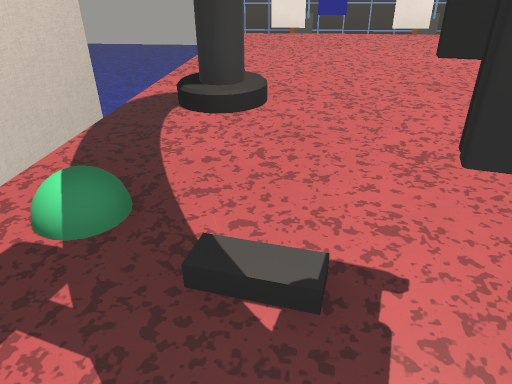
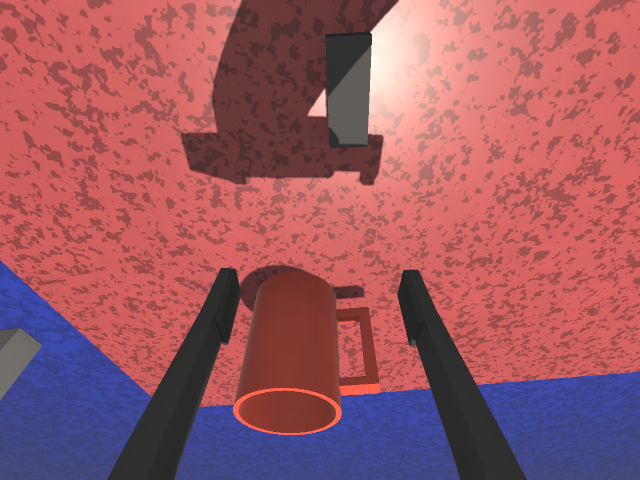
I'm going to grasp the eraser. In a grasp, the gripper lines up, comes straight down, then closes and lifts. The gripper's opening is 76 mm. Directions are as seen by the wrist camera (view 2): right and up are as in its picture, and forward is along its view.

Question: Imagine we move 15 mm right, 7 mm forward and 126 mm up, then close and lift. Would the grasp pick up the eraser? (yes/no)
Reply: yes

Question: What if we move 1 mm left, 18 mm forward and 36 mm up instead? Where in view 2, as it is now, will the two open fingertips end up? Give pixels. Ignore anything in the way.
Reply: [244, 209] and [388, 210]

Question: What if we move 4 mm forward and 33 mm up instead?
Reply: [241, 211] and [397, 212]

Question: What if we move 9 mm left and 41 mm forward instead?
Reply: [240, 272] and [367, 273]

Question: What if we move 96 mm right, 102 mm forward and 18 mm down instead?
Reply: [393, 286] and [488, 287]
